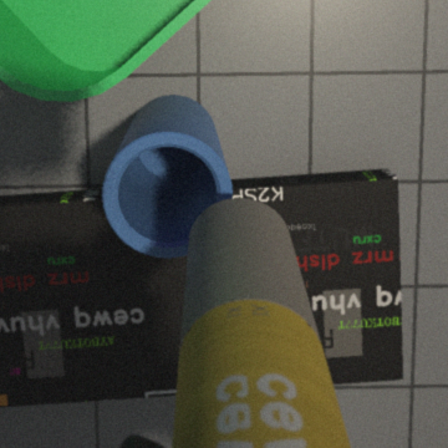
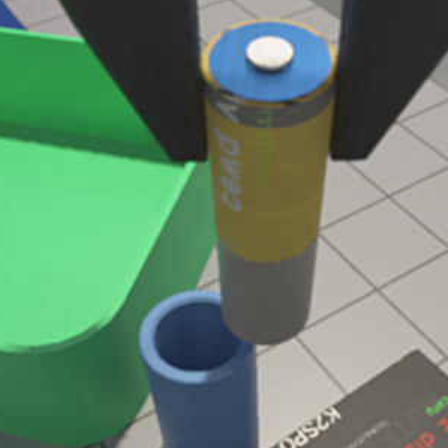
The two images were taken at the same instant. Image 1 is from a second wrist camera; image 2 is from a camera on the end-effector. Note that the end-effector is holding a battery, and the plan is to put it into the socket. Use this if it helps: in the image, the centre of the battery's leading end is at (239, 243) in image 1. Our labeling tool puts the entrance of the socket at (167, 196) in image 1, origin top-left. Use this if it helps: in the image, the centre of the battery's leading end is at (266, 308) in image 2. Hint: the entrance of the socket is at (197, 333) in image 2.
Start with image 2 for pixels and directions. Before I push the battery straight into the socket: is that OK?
Not yet. Tilt the battery's rear end 7.0 degrees farther from the camera, pivoting on its leading end. Shift the battery 17 mm left. Then push it straight in.
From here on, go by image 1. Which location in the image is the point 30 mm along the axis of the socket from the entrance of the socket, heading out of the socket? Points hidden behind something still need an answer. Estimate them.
(161, 261)
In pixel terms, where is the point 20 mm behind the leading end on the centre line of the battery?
(245, 308)
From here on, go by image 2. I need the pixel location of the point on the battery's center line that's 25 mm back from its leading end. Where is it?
(267, 242)
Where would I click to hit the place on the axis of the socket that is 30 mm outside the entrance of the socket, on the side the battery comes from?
(185, 245)
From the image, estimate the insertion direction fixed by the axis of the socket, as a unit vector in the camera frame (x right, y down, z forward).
[0.02, 0.65, 0.76]
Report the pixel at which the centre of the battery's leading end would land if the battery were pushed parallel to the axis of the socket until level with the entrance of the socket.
(266, 326)
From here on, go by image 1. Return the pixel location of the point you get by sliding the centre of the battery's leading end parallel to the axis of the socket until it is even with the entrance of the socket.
(235, 229)
